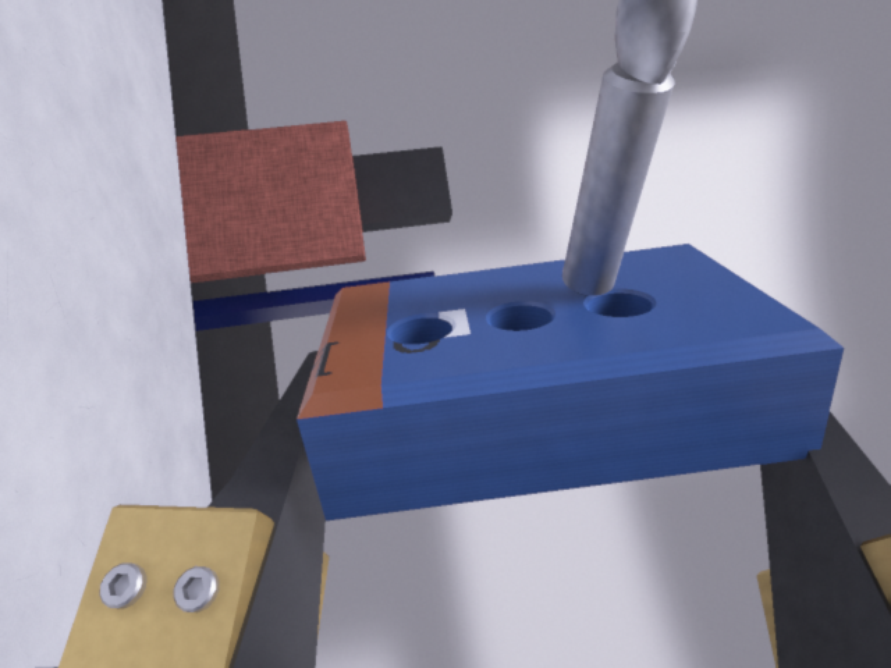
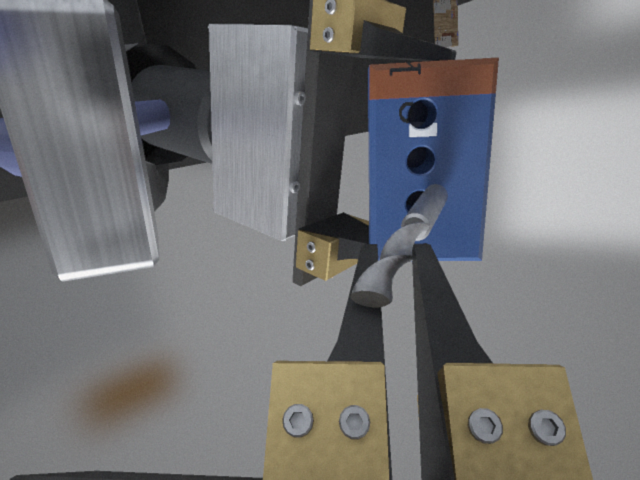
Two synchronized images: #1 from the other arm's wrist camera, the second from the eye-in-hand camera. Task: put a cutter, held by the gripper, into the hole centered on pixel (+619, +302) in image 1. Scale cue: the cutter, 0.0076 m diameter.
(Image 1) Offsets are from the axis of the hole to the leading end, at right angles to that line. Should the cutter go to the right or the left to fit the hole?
It should go to the right.

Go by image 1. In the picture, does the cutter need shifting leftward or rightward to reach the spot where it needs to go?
It needs shifting rightward.

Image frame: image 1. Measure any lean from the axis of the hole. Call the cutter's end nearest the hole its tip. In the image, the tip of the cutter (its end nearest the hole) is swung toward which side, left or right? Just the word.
left

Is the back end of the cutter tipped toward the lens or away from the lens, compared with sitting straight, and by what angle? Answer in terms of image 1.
Toward the lens, 18°

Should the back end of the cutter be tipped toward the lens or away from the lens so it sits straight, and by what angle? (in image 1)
Away from the lens, 18°

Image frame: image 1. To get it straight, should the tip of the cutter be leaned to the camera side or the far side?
Lean it 18° to the camera side.

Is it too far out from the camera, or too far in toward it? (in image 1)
Too far out from the camera, 4 mm.
